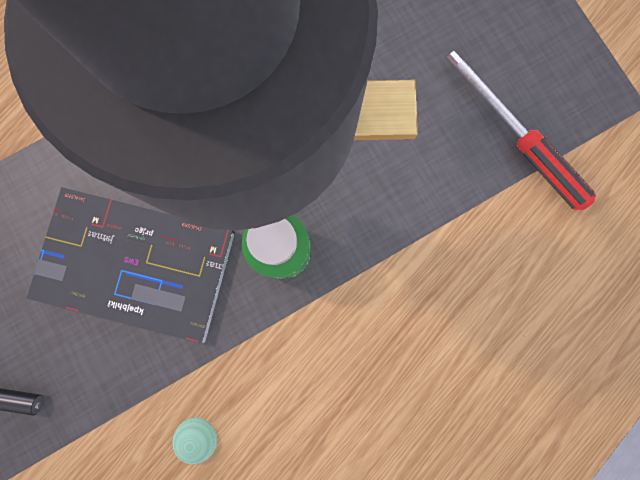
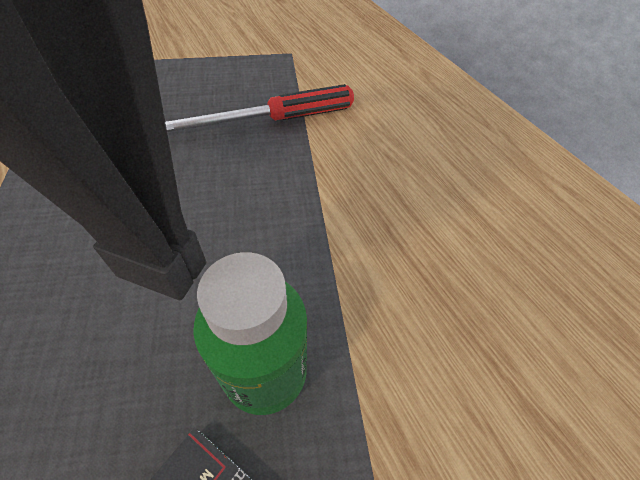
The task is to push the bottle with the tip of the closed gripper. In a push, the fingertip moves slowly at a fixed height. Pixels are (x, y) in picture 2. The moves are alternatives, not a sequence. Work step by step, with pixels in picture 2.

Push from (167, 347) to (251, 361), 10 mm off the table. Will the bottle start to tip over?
Center of mass: (256, 342)
The push is 10 mm up, and the edge of the base is 21 mm past the center of mass.
Tipping takes table friction over about 2.1, and most tables have less.
Answer: No.

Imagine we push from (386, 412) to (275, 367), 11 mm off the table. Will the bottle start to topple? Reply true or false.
Center of mass: (256, 342)
The push is 11 mm up, and the edge of the base is 21 mm past the center of mass.
Tipping takes table friction over about 1.9, and most tables have less.
Answer: false
